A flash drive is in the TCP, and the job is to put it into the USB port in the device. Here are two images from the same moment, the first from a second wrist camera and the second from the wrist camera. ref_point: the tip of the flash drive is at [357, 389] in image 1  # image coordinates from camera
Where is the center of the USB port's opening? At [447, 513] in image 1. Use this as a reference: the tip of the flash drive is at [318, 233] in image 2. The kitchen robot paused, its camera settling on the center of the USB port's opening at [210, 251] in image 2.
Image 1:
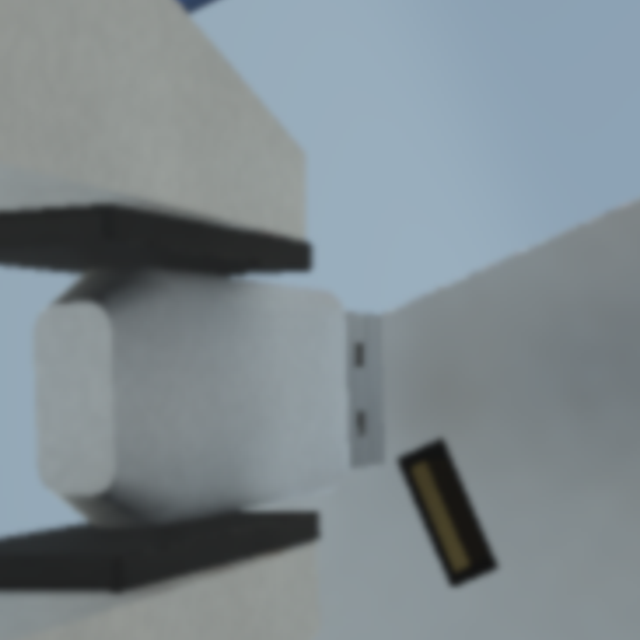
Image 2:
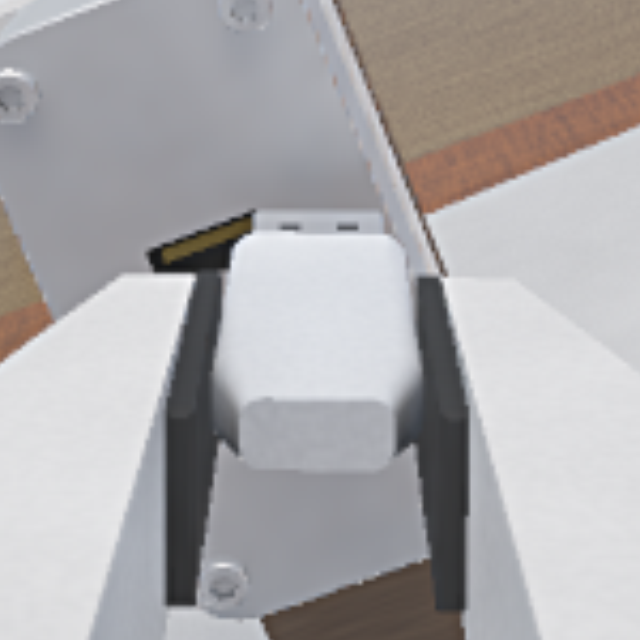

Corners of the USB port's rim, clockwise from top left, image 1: [394, 457], [443, 436], [500, 568], [451, 590]
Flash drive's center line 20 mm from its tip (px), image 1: [263, 392]
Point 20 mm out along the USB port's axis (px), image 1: [385, 532]
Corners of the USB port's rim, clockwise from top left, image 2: [144, 251], [258, 208], [276, 251], [162, 293]
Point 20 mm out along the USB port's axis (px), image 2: [197, 329]
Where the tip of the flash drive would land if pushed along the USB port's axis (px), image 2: [318, 203]
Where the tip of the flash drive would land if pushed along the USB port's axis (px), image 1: [386, 389]

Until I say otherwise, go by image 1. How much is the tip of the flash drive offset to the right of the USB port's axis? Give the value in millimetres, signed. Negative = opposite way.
-5.3

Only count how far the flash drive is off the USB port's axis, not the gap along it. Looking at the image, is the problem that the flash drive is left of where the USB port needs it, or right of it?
It's left of it.

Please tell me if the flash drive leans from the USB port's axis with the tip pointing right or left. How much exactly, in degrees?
Right, 3°

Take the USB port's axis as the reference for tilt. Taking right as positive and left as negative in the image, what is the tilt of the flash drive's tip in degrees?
3°

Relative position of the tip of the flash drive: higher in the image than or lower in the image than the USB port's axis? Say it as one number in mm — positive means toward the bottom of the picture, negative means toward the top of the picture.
-10.5

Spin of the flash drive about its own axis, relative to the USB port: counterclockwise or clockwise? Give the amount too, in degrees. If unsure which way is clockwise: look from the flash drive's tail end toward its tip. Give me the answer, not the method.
Clockwise, 22°

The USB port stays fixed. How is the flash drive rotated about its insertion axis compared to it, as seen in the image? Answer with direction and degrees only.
clockwise 22 degrees

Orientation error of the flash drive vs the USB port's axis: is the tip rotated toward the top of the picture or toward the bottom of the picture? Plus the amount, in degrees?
Up, 1°

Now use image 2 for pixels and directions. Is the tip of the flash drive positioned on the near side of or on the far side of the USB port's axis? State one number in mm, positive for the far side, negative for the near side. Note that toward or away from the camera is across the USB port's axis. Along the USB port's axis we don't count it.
-5.8

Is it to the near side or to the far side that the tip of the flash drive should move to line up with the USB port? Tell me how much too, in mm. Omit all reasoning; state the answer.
Far side, 5.8 mm
